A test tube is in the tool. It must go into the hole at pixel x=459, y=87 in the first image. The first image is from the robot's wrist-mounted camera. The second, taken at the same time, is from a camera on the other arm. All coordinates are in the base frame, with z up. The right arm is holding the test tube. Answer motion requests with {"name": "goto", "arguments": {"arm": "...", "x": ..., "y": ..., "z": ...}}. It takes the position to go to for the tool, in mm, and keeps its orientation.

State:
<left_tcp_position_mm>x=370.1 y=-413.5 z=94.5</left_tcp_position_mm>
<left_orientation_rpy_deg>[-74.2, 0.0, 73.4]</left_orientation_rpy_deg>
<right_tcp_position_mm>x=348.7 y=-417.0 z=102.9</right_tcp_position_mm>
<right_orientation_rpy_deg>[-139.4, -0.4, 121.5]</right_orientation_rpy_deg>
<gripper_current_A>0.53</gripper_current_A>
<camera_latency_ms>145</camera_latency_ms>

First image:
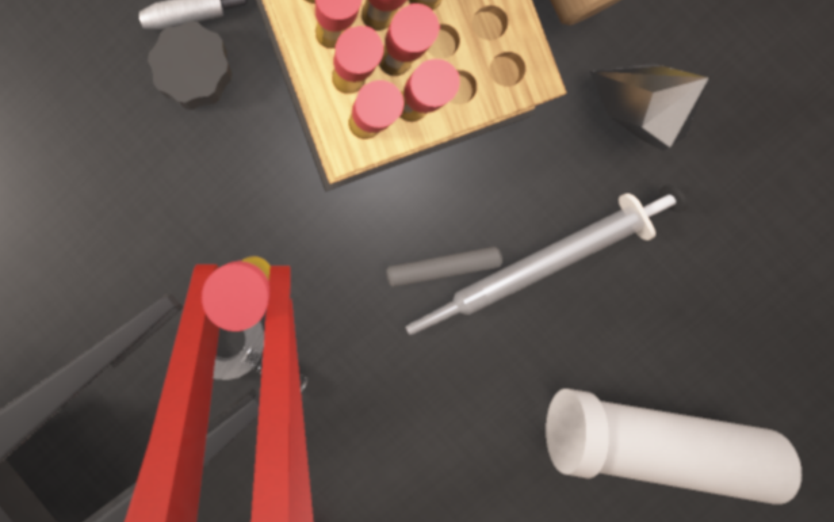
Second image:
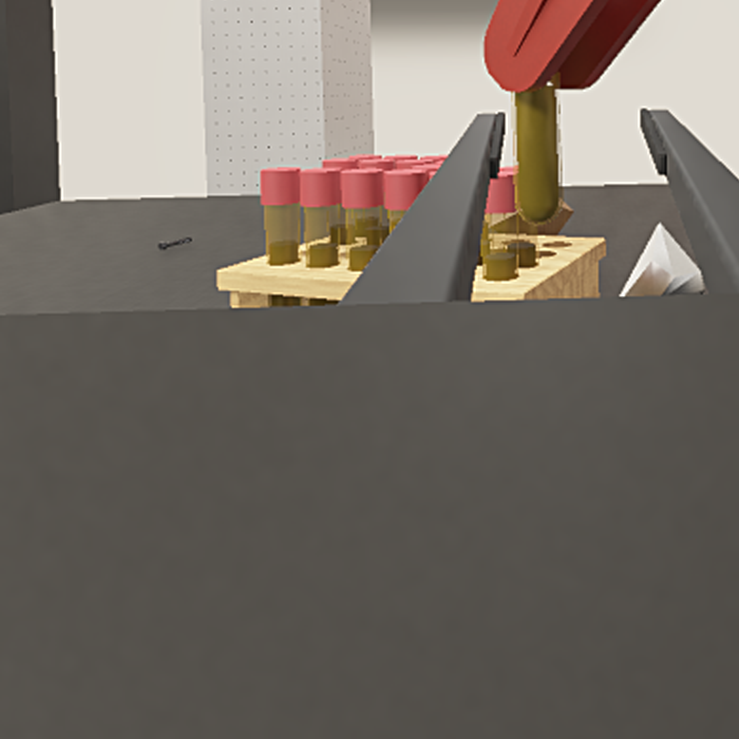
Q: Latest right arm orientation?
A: [-139.4, -0.4, 121.5]
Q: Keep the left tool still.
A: {"name": "goto", "arguments": {"arm": "left", "x": 370.1, "y": -413.5, "z": 94.5}}
